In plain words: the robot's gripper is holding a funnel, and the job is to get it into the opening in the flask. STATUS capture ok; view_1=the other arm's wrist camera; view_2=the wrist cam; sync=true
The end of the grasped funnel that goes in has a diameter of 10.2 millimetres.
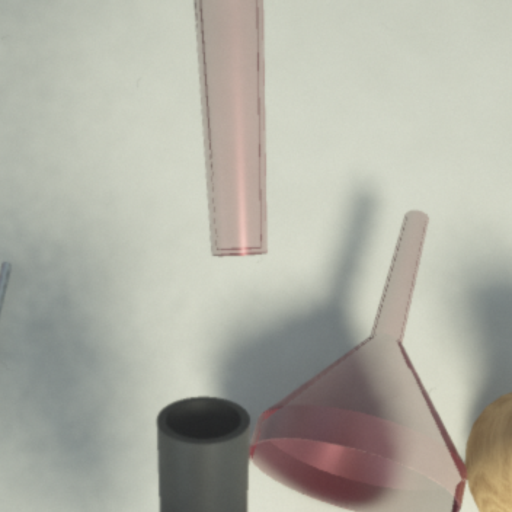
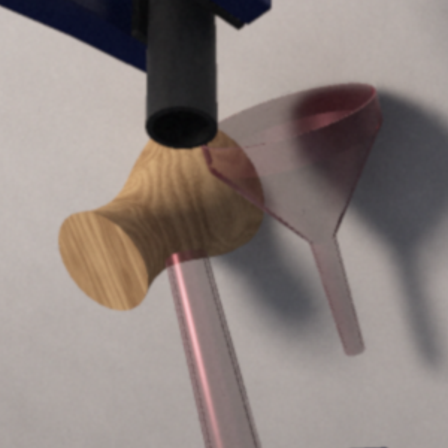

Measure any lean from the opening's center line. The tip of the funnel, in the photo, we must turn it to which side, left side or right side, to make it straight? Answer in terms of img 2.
right

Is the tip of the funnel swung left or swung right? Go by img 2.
It's swung left.

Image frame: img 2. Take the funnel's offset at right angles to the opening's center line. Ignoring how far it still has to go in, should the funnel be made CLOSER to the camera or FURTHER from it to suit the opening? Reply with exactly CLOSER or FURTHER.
CLOSER

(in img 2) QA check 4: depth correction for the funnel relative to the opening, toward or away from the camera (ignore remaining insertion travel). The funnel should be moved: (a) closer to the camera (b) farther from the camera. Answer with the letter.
a

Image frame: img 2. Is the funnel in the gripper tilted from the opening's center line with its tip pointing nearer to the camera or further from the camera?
nearer

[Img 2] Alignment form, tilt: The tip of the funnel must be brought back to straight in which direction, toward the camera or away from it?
The tip must be brought back 8° away from the camera.

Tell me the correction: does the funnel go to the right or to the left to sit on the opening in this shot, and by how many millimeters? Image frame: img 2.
To the left, 1.0 millimeters

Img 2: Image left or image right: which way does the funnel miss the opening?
Image right

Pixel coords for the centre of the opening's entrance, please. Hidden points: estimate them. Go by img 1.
(203, 419)

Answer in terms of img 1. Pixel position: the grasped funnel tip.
(239, 254)

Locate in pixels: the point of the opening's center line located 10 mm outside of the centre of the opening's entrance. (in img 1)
(203, 360)

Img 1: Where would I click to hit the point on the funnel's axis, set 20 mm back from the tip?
(233, 113)

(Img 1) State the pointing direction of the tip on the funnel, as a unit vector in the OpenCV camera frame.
[0.05, 0.98, 0.17]

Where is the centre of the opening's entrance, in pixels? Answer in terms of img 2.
(181, 128)

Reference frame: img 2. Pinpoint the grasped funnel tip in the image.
(186, 257)

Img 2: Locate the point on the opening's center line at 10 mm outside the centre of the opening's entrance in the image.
(181, 171)

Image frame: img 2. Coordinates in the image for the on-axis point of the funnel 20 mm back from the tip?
(211, 357)

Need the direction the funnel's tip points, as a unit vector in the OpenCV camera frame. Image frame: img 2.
[-0.26, -0.92, 0.29]

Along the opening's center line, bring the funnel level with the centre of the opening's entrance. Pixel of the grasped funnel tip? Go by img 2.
(186, 152)

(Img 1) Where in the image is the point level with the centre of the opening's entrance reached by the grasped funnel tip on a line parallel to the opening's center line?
(236, 399)

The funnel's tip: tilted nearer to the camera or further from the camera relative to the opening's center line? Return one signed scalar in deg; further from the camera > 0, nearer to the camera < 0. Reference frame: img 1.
-15

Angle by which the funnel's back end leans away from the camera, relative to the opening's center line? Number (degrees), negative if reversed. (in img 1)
15
